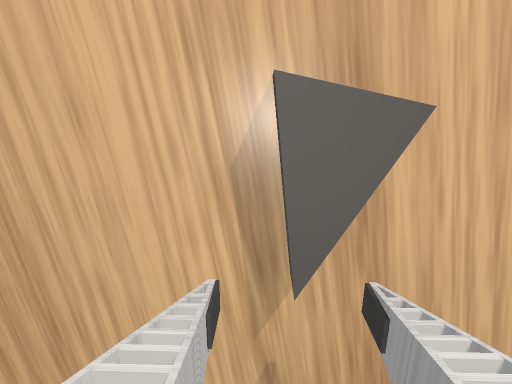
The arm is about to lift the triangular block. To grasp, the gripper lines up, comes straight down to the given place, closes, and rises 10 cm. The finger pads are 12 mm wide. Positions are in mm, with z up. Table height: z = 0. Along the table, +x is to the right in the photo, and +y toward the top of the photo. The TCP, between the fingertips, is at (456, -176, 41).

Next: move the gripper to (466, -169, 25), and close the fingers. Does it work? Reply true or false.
false

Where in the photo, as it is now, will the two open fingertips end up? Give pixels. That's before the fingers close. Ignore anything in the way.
(249, 254) and (376, 256)

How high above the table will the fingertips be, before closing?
25 mm
